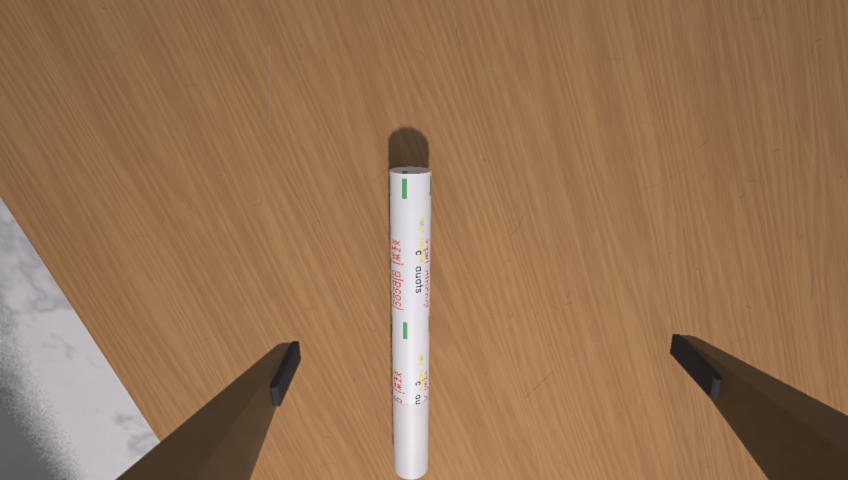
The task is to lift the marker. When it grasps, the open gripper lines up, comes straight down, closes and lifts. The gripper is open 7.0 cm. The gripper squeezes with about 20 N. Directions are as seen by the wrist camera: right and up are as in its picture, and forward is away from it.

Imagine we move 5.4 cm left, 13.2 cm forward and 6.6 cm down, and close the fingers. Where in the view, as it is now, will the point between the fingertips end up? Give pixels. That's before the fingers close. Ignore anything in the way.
(330, 427)

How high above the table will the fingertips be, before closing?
0.8 cm

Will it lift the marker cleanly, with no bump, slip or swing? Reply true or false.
false
